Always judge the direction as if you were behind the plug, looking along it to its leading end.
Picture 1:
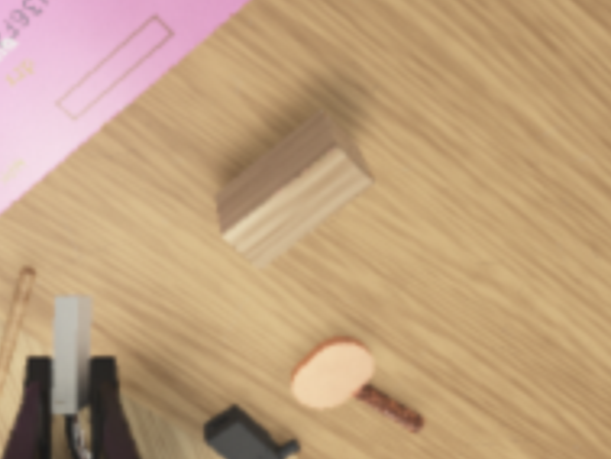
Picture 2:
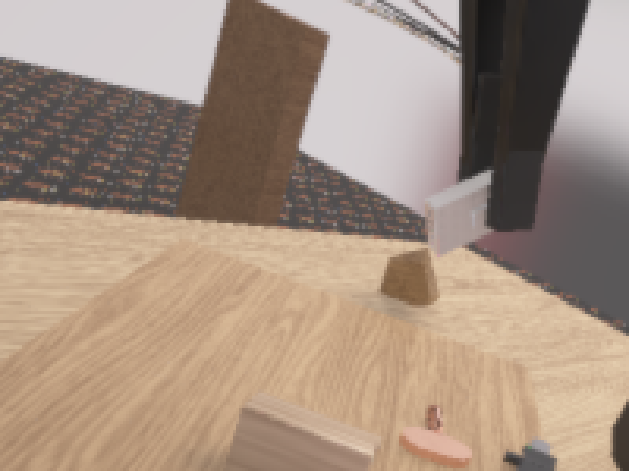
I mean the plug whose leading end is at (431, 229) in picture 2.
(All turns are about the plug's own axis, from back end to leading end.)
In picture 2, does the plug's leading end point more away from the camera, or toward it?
toward

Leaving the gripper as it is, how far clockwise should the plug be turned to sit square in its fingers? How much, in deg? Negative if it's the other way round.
+13
